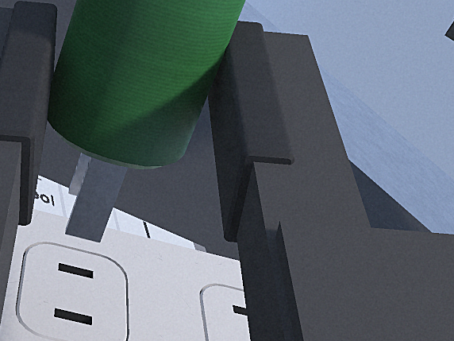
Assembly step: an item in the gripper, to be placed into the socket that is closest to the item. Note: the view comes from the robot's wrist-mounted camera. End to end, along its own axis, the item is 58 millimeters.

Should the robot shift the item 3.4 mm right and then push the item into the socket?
Yes. It's already straight, so go ahead.

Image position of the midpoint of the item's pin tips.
[83, 216]

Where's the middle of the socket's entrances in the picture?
[74, 292]

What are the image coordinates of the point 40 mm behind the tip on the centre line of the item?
[153, 17]

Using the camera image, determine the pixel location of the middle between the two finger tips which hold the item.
[135, 52]

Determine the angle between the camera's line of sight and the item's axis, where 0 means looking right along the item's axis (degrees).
56.9°

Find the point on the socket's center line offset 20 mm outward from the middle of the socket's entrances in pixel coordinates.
[106, 208]

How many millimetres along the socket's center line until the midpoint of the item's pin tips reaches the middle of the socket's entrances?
16.5 mm

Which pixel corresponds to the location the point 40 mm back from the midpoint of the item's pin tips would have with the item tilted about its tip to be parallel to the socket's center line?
[154, 20]

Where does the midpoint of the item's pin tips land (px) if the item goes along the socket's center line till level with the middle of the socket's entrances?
[58, 285]
